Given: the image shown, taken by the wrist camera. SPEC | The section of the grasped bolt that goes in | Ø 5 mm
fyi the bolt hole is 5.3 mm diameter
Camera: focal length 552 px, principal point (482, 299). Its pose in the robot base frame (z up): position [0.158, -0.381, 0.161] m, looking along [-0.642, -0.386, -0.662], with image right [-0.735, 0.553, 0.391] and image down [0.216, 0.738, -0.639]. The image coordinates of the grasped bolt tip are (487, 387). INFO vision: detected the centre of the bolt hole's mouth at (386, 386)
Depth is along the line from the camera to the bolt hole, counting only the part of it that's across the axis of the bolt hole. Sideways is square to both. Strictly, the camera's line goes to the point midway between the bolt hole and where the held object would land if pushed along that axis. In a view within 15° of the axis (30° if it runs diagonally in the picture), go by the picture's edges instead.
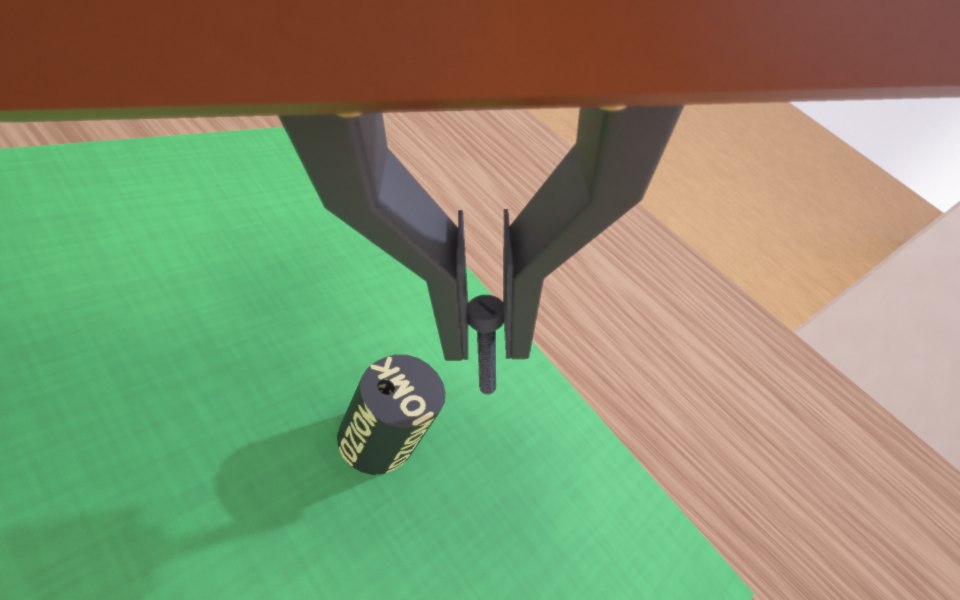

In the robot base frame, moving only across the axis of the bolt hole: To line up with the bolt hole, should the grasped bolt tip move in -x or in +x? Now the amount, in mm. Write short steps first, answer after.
Move right ≈ -24.7 mm, along [-0.50, 0.87, 0.00]
Move away from the camera ≈ -10.5 mm, along [-0.87, -0.50, 0.00]
x: -24.7 × -0.5 + -10.5 × -0.87 = 21.5 mm
Answer: +x, 21.5 mm
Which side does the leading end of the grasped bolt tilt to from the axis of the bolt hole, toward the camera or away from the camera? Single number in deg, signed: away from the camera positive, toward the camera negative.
11
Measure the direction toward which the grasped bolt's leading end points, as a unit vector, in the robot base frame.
[-0.34, 0.23, -0.91]
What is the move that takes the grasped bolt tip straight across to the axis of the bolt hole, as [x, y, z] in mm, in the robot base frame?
[21.4, -16.2, 0.0]
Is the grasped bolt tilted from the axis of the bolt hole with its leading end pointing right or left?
right
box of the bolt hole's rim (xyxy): [377, 379, 395, 394]
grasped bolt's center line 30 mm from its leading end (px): (486, 318)
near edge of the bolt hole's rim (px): (381, 393)
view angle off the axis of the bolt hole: 36 deg
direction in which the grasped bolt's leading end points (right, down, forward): [0.02, 0.68, 0.73]
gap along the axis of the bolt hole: 11.0 mm
